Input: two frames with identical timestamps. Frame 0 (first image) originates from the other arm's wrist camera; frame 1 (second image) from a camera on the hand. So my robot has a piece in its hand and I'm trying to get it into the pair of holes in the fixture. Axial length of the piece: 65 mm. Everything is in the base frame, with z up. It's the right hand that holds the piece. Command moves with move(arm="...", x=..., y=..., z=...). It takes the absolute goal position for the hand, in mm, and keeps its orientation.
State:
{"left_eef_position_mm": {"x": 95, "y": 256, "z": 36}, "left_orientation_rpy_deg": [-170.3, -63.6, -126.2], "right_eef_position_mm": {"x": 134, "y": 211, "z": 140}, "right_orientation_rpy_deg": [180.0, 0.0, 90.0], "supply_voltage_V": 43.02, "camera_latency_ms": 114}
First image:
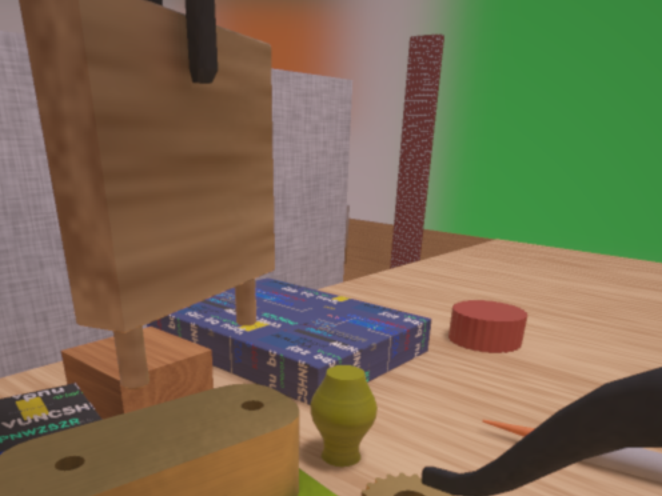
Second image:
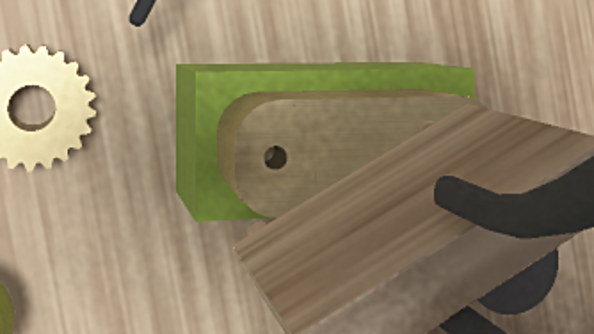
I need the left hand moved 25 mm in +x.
move(arm="left", x=120, y=256, z=36)

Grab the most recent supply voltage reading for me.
43.02 V
